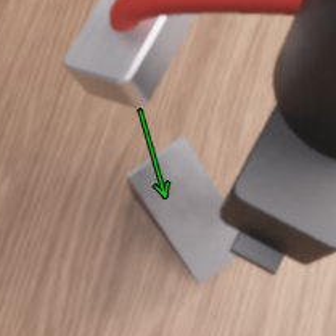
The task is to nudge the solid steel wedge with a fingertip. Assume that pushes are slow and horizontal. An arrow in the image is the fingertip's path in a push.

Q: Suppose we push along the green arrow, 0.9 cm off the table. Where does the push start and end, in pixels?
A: From (140, 110) to (165, 196)

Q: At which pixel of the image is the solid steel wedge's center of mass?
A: (180, 200)

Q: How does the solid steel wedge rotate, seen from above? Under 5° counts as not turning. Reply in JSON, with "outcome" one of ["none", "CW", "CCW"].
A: {"outcome": "CCW"}
